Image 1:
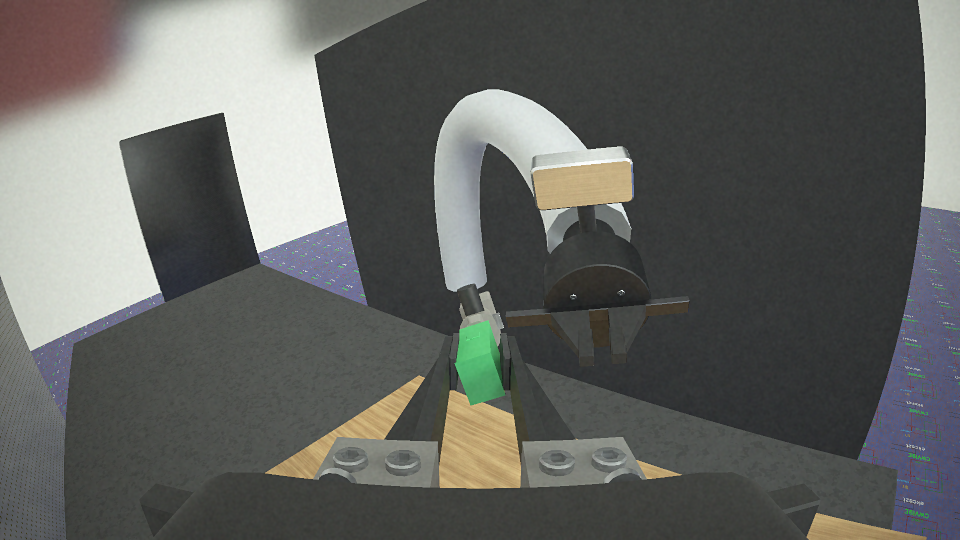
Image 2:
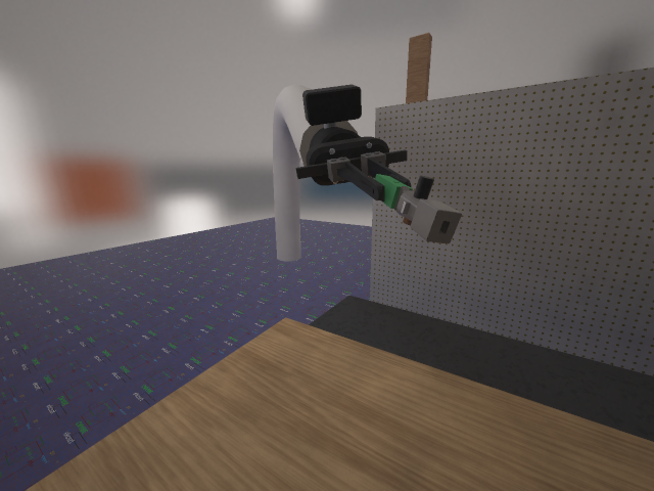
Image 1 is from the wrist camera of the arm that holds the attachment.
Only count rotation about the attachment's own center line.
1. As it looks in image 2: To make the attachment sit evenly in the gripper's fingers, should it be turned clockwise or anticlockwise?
anticlockwise

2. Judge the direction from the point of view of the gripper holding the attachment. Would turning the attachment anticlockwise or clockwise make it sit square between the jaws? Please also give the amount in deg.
clockwise, 18°

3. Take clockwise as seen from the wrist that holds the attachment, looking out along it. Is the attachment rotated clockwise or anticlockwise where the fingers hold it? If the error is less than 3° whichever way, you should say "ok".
anticlockwise
